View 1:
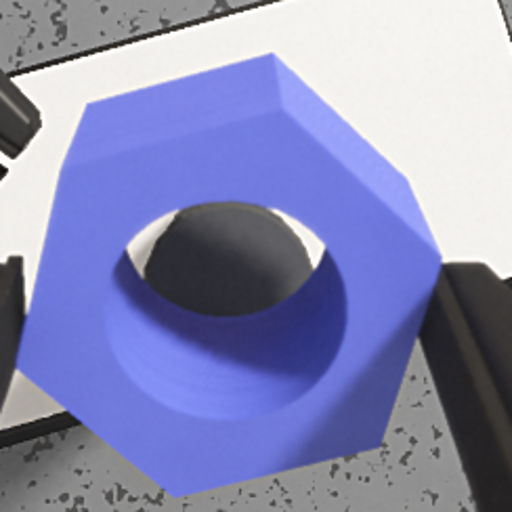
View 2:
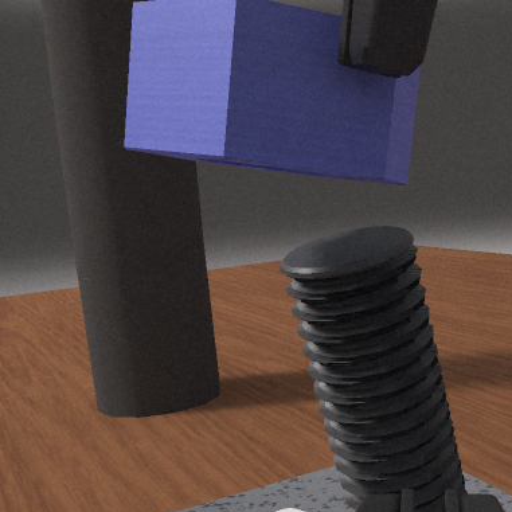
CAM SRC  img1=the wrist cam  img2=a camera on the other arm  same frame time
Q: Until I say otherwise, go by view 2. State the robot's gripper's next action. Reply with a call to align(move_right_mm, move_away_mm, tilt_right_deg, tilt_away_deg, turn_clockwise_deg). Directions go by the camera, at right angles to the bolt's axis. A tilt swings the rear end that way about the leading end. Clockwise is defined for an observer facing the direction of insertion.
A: align(8.0, 5.0, -20, -10, 0)
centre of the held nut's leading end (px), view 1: [225, 225]
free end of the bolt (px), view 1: [230, 290]
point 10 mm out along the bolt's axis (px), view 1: [231, 300]
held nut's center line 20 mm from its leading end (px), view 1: [226, 311]
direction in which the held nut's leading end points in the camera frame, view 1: [0.00, -0.25, 0.97]
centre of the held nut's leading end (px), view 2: [275, 168]
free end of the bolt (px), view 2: [346, 245]
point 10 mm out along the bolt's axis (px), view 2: [332, 188]
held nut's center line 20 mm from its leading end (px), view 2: [287, 36]
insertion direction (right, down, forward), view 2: [0.19, 0.91, 0.36]
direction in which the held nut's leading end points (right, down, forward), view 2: [-0.12, 0.98, 0.15]
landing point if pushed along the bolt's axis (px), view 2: [301, 264]
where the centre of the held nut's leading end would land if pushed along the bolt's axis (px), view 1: [223, 219]
